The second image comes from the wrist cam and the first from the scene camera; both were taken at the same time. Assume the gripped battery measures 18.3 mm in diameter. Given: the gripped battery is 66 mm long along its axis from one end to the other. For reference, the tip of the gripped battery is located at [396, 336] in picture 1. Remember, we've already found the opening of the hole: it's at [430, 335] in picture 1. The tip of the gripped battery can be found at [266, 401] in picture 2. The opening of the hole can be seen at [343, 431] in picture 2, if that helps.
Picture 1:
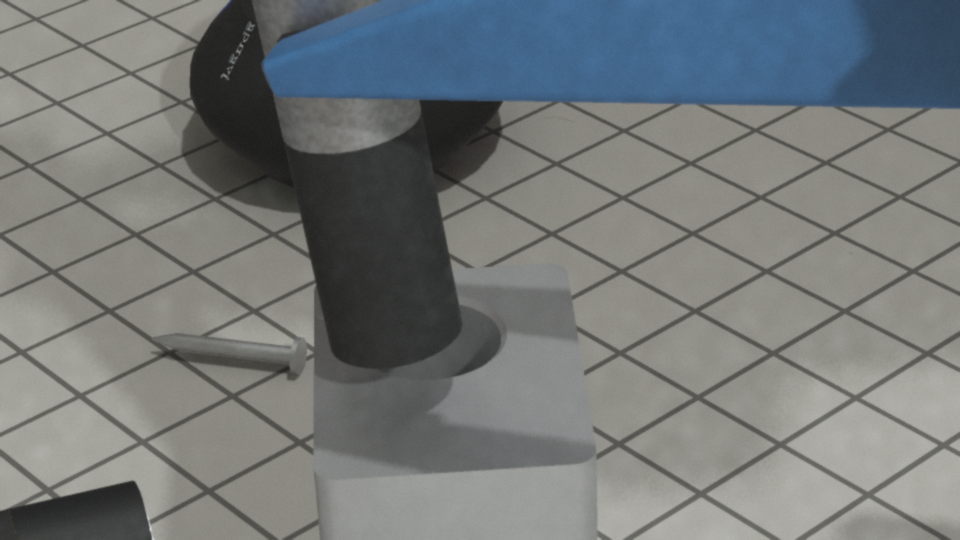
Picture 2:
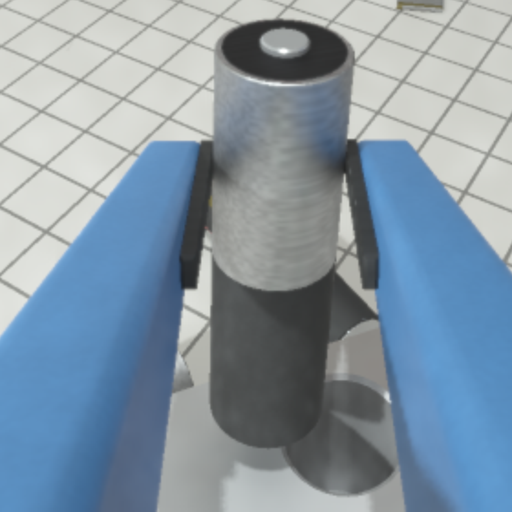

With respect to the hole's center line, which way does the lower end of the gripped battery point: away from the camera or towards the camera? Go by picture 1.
towards
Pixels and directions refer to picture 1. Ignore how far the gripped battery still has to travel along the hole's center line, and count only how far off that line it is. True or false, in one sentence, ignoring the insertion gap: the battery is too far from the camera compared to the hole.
False, it is not too far from the camera.
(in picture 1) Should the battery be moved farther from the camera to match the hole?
Yes
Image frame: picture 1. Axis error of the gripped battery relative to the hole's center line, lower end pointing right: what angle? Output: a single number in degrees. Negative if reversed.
7.0
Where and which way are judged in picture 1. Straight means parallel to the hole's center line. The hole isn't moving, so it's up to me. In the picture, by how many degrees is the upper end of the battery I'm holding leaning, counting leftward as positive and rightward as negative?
7.0°
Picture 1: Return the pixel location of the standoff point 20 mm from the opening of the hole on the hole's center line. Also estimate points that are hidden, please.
[422, 215]
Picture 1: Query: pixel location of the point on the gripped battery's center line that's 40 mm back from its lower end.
[340, 66]
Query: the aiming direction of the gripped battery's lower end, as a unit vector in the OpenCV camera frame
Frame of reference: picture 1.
[0.17, 0.88, 0.45]
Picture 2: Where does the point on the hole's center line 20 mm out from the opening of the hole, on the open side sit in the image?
[348, 358]
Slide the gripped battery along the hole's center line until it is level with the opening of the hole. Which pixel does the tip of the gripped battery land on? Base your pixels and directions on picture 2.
[266, 430]
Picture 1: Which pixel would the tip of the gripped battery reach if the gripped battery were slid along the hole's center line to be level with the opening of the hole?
[400, 386]
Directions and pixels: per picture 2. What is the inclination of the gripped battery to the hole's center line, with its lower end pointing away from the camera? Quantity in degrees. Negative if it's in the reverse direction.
-8.7
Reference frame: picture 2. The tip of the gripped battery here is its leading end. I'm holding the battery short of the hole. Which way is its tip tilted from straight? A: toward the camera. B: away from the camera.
A
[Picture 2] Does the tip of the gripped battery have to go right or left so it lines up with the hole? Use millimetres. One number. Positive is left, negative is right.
-12.8
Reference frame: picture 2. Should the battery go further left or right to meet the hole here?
right
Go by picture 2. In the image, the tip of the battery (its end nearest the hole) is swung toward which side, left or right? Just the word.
left
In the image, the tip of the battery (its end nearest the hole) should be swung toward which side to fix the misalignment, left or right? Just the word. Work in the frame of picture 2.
right
